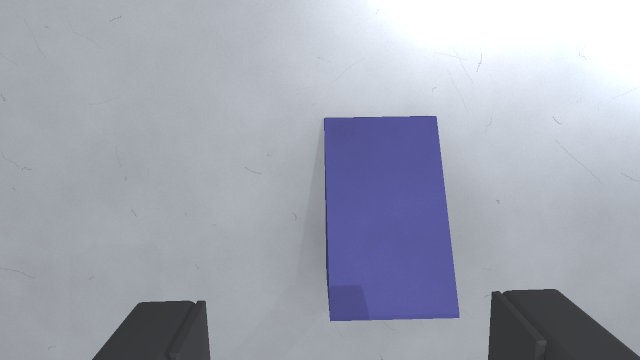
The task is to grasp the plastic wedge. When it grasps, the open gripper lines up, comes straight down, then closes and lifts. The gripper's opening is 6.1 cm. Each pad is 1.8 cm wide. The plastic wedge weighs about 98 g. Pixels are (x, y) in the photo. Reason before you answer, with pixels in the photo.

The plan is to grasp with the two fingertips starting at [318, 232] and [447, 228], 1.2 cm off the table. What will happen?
Way in: clear.
The fingers overlap it by 2.6 cm from their tips.
Width at the pads: 5.2 cm
Once gripped, the pads press on it head-on.
Weight: about 98 g
Center of mass: [383, 230], 0.2 cm horizontally from the middle of where it's gripped
The pads can hold that.
Answer: It's held firmly, and lifts cleanly.
